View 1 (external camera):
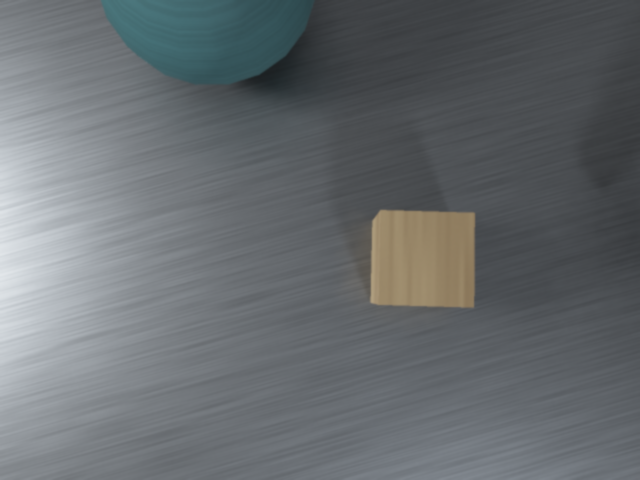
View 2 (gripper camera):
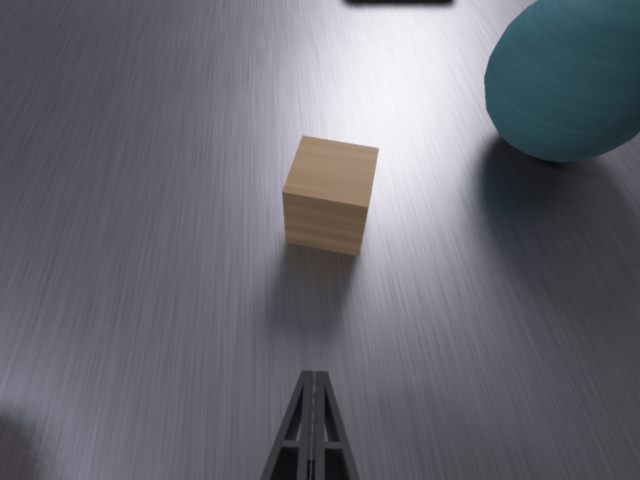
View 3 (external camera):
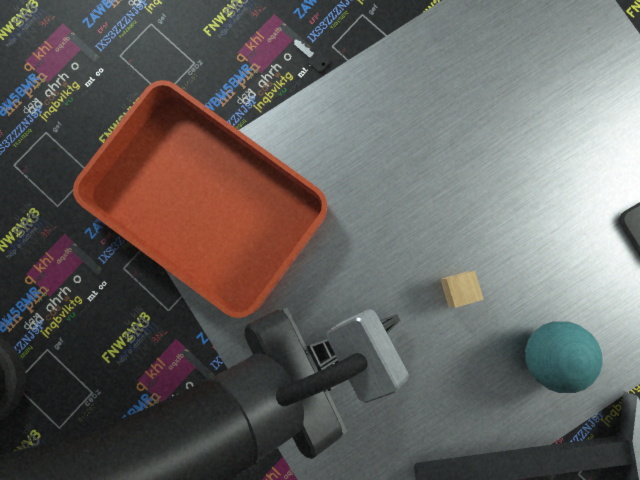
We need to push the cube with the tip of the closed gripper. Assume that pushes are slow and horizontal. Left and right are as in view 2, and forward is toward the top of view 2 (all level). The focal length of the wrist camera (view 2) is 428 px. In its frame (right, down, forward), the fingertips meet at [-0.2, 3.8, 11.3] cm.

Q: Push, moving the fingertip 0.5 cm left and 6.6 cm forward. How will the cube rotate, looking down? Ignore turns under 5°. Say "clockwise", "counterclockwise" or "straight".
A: clockwise

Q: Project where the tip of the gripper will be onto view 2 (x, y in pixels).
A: [300, 195]
